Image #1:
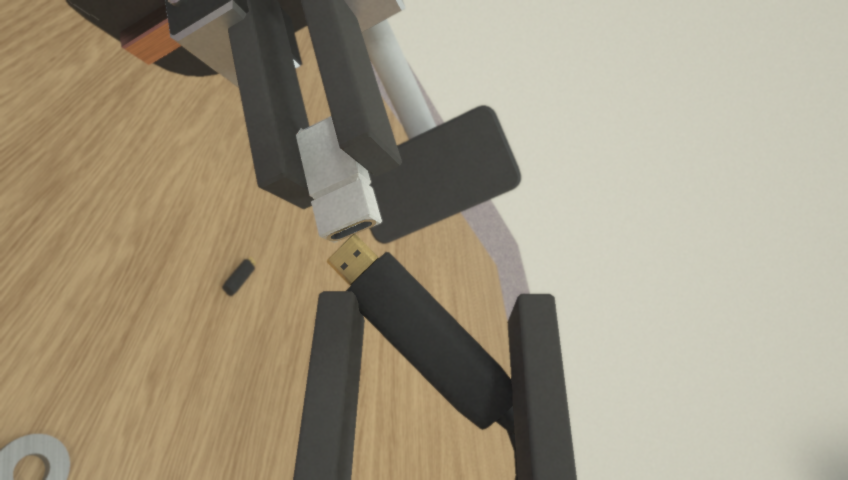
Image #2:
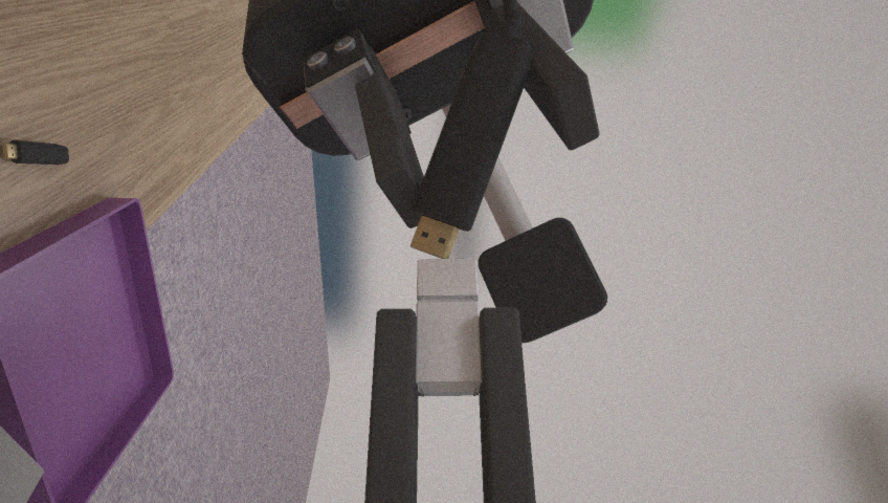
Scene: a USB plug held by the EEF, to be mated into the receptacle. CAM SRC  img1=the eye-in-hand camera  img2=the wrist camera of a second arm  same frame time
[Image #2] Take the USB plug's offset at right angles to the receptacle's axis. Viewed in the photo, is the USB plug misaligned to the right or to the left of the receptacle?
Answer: Left
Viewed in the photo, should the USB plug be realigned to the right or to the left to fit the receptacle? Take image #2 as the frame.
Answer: Right
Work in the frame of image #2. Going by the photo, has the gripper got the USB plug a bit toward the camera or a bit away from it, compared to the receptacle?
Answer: A bit toward the camera, 1 mm.
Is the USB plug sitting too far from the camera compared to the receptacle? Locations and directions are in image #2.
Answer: No
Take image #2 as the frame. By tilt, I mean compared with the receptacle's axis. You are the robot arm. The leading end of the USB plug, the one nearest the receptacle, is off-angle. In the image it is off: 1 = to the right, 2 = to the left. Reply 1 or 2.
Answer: 2
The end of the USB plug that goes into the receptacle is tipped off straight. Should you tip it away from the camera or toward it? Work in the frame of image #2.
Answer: toward
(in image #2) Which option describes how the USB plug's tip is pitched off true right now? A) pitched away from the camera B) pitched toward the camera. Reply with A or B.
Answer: A
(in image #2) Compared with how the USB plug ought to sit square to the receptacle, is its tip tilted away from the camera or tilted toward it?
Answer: Away from the camera
